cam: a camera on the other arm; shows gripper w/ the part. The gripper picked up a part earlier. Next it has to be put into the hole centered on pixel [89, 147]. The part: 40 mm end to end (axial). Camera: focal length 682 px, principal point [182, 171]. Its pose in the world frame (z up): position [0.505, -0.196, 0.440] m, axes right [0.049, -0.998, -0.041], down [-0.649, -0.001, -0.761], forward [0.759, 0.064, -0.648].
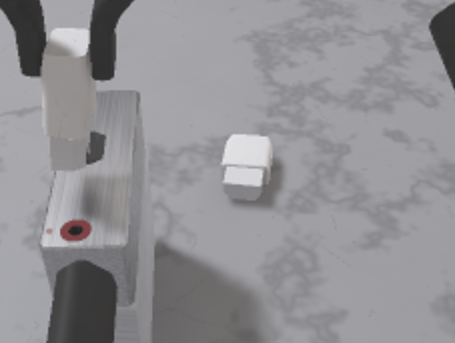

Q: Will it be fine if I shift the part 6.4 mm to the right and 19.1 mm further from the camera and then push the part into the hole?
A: Not yet. Swing the part's top 8° to the left and 6° nearer to the camera, pivoting on its tip. Then make that move, and slide it straight in.
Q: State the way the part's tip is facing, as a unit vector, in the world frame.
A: [-0.14, 0.10, -0.99]
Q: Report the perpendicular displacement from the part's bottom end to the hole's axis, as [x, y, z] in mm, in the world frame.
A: [20.1, -1.1, 0.0]
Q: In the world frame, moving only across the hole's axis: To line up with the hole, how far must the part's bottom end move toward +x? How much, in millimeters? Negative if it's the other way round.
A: +20.1
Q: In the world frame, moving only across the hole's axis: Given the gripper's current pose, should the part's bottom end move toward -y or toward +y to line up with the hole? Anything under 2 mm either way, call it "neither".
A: neither
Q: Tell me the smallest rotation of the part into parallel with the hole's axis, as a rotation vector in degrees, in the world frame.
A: [-6, -8, 0]
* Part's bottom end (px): [71, 156]
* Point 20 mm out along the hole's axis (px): [81, 101]
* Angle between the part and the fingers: 19°
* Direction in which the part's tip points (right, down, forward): [-0.06, 0.84, 0.54]
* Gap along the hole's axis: 12.4 mm
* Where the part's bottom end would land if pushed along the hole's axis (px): [77, 184]
